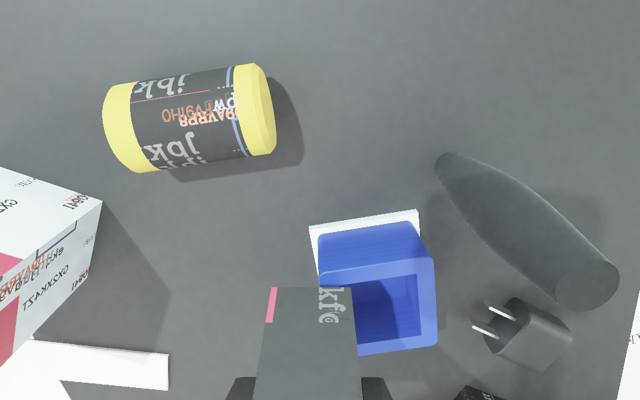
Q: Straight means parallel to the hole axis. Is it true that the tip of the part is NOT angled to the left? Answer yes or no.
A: yes

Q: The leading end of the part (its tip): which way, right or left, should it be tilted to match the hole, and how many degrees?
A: Left, 2°

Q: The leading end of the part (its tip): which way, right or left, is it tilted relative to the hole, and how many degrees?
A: Right, 2°

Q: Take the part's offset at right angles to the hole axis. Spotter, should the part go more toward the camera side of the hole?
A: No

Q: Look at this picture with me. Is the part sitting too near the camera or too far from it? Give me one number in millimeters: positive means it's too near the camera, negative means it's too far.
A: +10 mm

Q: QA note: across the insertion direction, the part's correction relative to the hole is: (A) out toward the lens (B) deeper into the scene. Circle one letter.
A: B

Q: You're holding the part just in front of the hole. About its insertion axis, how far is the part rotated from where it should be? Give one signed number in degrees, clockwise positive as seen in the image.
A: +10°

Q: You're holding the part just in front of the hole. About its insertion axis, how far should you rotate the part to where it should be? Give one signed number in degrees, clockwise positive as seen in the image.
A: -10°

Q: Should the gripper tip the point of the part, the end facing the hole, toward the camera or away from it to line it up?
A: Away from it

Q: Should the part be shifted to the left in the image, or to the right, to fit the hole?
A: It should be shifted to the right.

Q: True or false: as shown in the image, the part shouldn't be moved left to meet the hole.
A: True
